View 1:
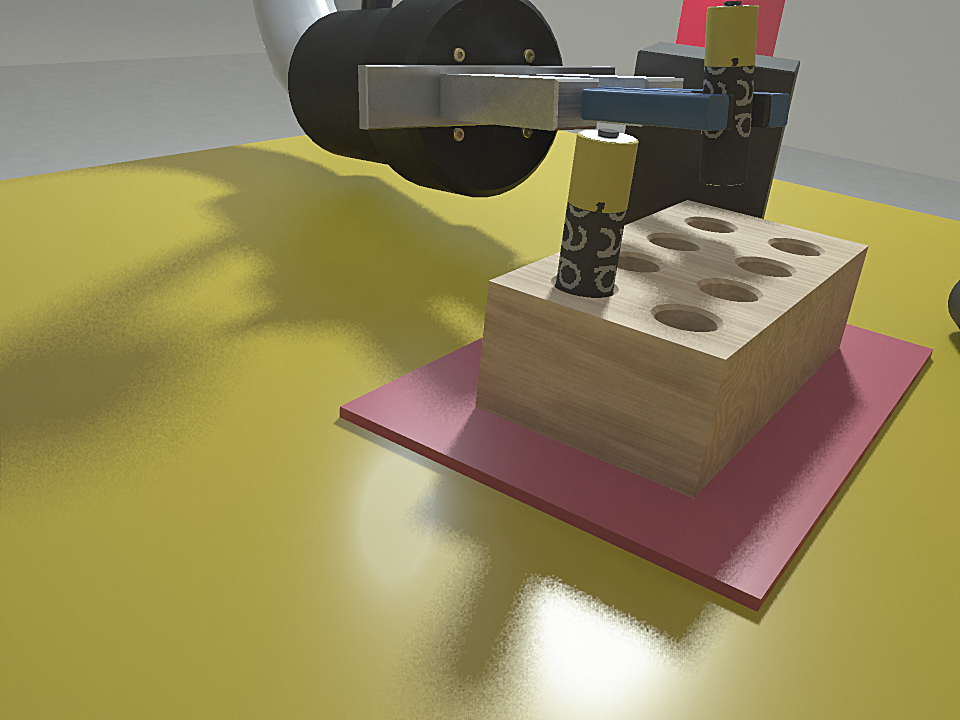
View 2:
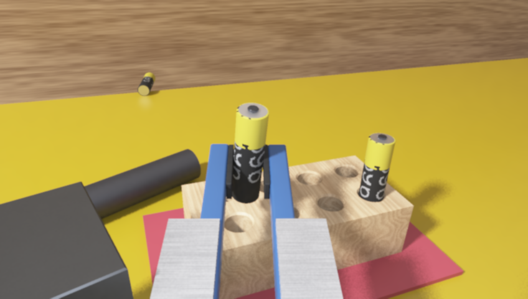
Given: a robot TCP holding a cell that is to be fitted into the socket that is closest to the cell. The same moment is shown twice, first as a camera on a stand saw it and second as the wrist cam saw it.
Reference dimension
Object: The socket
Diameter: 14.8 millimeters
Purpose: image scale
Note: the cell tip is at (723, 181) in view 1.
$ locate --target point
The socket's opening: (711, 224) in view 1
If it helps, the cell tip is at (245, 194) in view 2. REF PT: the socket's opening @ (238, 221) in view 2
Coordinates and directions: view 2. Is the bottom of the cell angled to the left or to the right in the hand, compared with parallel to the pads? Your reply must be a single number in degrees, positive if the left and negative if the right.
4
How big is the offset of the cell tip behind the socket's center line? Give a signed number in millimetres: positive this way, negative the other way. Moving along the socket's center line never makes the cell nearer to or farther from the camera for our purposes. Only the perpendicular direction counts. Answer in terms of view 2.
3.7
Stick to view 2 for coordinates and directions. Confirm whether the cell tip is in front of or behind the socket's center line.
behind
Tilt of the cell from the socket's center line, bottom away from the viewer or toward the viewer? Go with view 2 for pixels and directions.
away
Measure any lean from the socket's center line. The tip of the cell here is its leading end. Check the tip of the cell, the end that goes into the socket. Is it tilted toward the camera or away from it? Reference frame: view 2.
Away from it
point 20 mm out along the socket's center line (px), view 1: (724, 161)
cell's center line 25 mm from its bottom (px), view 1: (727, 96)
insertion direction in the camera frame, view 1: [-0.10, 0.90, 0.42]
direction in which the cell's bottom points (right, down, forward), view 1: [0.04, 0.93, 0.35]
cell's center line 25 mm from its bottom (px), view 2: (248, 155)
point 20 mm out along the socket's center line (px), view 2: (238, 190)
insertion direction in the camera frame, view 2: [-0.03, 0.88, 0.47]
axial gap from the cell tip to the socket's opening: 15.0 mm
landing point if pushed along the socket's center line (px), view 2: (245, 217)
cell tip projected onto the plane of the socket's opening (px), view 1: (713, 229)
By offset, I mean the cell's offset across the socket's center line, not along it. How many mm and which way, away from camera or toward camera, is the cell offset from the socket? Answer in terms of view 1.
5.1 mm toward the camera.
